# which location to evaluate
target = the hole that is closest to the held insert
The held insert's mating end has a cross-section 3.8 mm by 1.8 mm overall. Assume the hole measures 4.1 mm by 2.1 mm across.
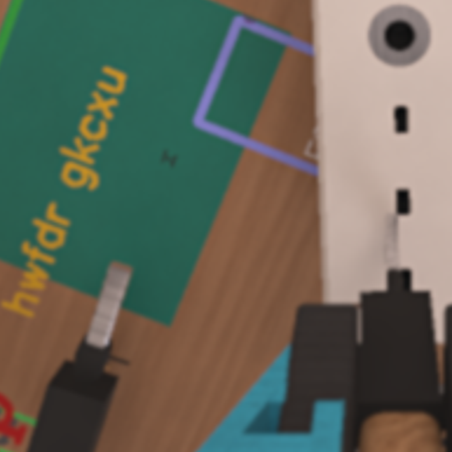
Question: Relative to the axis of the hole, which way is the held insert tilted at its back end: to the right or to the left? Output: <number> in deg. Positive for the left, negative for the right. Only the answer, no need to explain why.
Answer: -1

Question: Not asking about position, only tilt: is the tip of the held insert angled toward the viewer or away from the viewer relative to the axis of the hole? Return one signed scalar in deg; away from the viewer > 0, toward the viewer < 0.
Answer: -9

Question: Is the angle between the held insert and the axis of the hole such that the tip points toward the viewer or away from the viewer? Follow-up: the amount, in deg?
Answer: Toward, 9°

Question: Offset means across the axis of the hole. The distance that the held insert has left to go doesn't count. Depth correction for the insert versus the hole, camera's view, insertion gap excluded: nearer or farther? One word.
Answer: nearer

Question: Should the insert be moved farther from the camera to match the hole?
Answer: No
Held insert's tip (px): (391, 224)
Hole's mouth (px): (403, 201)
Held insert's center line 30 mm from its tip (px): (397, 373)
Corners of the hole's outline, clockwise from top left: (395, 188), (410, 187), (410, 215), (396, 215)
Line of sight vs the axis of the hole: 21°
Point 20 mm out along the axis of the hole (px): (405, 262)

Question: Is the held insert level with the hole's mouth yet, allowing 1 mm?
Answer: Yes
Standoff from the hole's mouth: 0.4 mm
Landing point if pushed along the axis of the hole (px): (391, 223)
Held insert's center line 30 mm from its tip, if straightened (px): (391, 333)
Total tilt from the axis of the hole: 9°
